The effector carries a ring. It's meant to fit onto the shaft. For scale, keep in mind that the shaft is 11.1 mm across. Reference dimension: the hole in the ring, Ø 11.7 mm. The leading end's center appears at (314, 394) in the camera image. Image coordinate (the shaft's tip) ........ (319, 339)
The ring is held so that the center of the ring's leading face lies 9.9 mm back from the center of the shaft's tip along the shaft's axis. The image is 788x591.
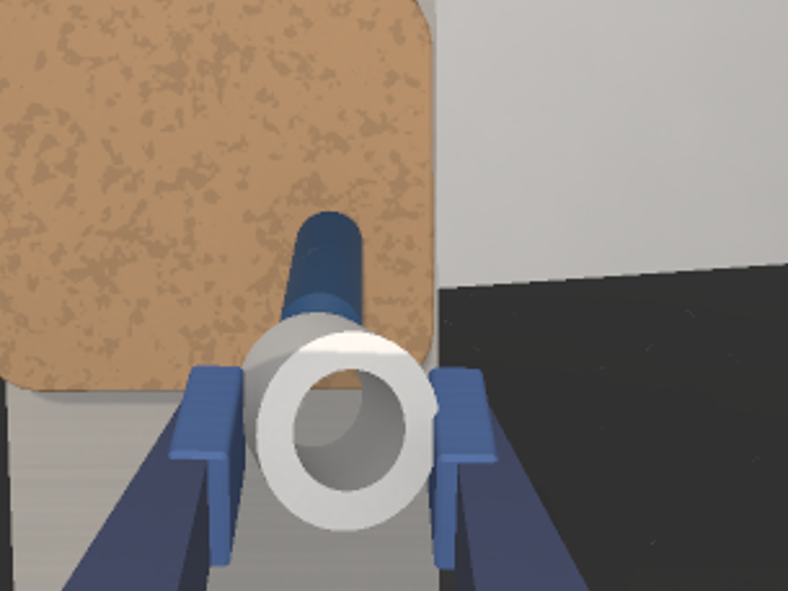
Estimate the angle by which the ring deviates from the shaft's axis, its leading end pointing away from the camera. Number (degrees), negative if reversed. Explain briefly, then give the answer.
Leading end at (314, 394)
20 mm back along its center line: (348, 428)
If it were straight, that would be at (305, 485)
The difference has a component of 55.0 px closer to the camera
At about 9.42 px/mm, that's 55.0 / 9.42 = 5.8 mm
Its rear end leans asin(5.8 / 20) = 17° that way, so its leading end points farther from the camera
So: 17
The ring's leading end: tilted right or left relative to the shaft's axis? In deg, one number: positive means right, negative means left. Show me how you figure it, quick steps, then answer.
Leading end at (314, 394)
20 mm back along its center line: (348, 428)
If it were straight, that would be at (305, 485)
The difference has a component of 37.4 px right
At about 9.81 px/mm, that's 37.4 / 9.81 = 3.8 mm
Its rear end leans asin(3.8 / 20) = 11° that way, so its leading end points left
So: -11
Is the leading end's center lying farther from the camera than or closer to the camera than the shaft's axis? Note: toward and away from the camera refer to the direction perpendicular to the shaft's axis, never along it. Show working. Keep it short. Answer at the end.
Leading end at (314, 394), shaft at (319, 339)
Gap along the axis ≈ 9.9 mm
Pushed straight on, it lands at (318, 359)
Its miss has a component of 20.0 px farther from the camera
Scale that way ≈ 7.5 px/mm
Offset = 20.0 / 7.5 = 2.7 mm
So: Farther
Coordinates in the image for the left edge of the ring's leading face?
(235, 389)
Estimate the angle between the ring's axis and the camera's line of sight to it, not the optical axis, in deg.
14°
